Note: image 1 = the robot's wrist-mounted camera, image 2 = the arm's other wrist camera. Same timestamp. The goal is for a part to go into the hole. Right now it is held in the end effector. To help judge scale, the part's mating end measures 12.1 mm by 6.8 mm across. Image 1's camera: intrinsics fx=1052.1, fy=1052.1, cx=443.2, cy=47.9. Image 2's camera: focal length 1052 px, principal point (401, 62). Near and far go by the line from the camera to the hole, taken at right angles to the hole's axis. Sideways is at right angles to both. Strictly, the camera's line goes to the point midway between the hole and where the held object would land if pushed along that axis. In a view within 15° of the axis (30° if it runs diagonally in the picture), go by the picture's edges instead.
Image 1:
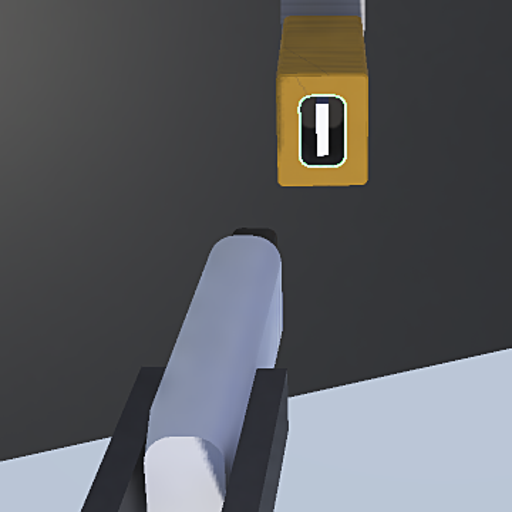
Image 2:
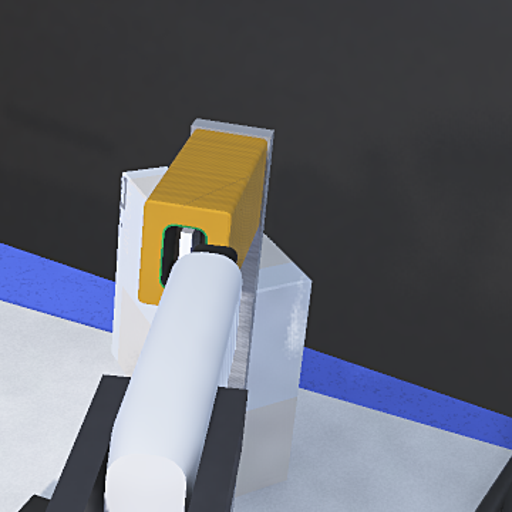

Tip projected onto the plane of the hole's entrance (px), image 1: (264, 193)
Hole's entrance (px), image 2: (183, 259)
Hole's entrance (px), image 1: (322, 131)
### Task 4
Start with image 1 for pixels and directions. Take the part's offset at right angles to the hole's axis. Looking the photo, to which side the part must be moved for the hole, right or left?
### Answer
Right
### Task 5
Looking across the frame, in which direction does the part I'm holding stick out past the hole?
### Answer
To the left.
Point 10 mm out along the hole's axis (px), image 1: (322, 155)
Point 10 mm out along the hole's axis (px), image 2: (167, 288)
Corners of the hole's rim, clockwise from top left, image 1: (300, 96), (344, 96), (344, 165), (301, 165)
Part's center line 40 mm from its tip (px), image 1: (204, 437)
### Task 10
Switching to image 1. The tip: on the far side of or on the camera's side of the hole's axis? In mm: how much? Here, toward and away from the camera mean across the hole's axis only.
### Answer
Far side, 12.2 mm
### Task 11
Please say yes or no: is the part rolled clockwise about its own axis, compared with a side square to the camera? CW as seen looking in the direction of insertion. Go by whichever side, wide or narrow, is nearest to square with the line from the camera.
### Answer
No
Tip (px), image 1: (255, 262)
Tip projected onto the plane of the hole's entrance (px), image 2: (245, 210)
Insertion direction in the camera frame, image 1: [-0.10, -0.31, 0.94]
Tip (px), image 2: (212, 279)
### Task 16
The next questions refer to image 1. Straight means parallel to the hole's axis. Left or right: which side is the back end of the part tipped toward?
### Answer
Left
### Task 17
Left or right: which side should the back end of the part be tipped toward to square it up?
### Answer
Right
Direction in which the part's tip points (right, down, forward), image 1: [-0.02, -0.32, 0.95]
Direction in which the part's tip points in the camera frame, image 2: [-0.02, -0.32, 0.95]
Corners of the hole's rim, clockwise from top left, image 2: (165, 224), (206, 230), (201, 294), (160, 287)
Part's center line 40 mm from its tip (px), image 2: (161, 454)
